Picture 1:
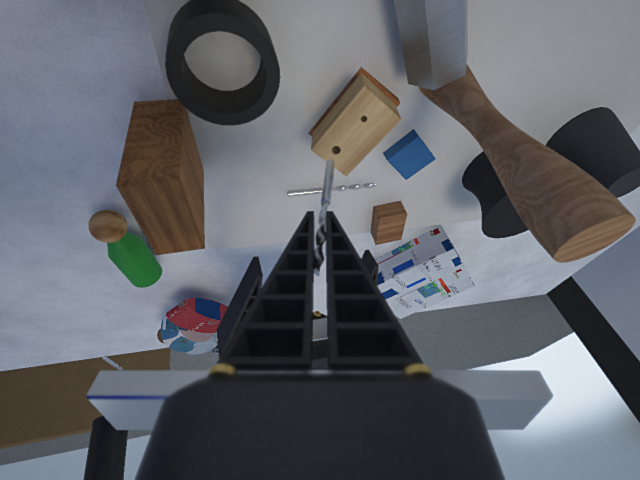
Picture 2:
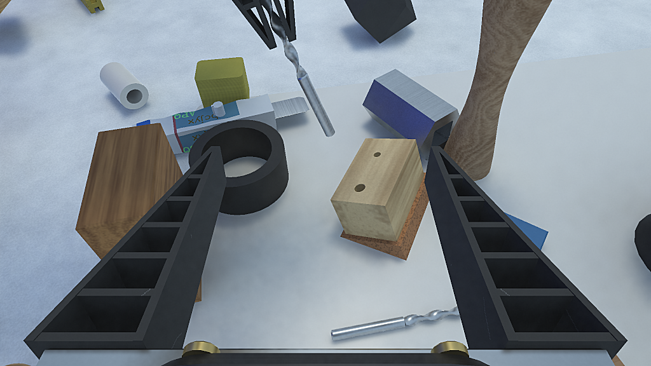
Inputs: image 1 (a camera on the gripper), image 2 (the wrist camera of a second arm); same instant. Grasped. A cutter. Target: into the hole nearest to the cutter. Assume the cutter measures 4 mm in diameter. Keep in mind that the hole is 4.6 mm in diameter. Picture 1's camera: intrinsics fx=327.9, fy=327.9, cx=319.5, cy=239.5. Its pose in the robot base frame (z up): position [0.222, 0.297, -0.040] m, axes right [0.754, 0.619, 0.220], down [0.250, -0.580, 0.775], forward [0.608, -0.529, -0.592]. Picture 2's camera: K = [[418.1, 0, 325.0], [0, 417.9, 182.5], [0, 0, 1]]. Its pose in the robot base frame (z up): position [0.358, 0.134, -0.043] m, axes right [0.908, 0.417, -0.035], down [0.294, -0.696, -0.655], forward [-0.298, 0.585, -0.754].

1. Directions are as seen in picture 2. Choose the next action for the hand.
Tilt the cutter's rear end 4° to the right and 5° away from the viewer, pivoting on its leading end. Shift the cutter 3.0 mm to the right and 6.2 mm toward the viewer. Then push it straight in.
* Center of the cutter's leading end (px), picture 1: (330, 162)
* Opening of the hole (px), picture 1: (336, 150)
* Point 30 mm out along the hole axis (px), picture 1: (336, 180)
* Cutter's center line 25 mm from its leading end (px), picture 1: (326, 198)
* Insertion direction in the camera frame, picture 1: [0.03, -0.66, 0.75]
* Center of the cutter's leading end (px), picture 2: (330, 133)
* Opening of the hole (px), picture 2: (359, 187)
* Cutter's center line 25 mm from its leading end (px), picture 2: (305, 82)
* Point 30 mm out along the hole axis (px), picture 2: (337, 129)
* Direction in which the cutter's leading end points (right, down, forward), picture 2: [0.36, 0.64, 0.68]
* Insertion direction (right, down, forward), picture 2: [0.32, 0.71, 0.62]
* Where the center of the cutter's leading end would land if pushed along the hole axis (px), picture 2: (349, 181)
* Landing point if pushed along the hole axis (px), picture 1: (330, 138)
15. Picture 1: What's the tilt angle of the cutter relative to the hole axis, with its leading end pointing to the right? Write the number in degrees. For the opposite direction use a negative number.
4
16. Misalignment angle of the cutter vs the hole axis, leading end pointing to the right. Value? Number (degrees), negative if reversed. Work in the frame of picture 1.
4
